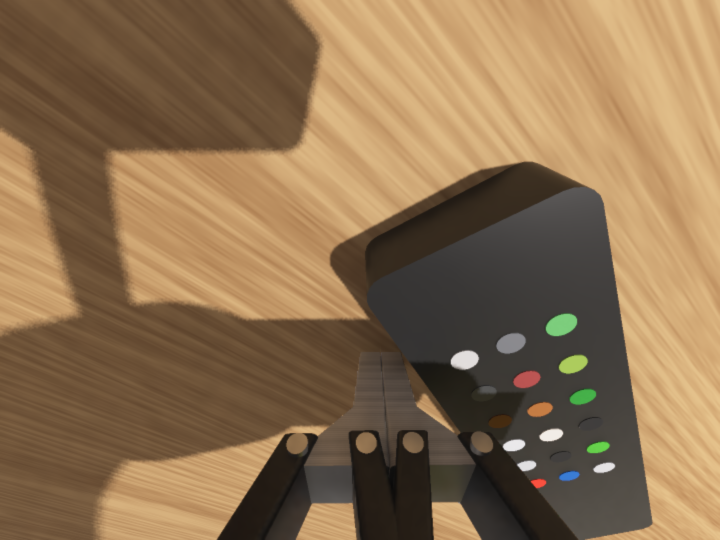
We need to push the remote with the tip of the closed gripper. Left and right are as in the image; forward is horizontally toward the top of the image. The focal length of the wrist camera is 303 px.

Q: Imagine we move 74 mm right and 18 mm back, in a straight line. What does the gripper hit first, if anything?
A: The remote

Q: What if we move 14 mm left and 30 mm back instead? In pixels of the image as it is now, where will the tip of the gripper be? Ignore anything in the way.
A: [340, 425]

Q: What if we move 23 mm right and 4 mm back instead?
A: [448, 380]

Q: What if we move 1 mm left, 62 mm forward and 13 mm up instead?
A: [389, 199]

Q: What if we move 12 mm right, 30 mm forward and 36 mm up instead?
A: [471, 429]
